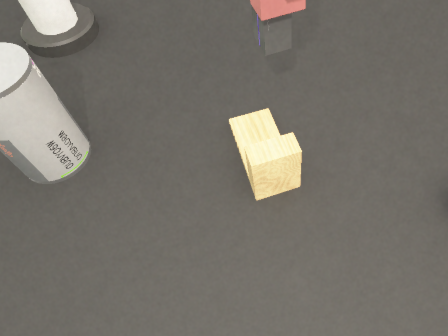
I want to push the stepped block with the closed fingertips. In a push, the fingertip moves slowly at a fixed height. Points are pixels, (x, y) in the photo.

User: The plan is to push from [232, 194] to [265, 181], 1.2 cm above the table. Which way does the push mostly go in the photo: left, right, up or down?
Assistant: right

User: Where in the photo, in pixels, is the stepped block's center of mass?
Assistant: [268, 158]

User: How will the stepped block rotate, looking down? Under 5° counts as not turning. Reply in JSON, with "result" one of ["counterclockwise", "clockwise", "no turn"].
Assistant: {"result": "counterclockwise"}
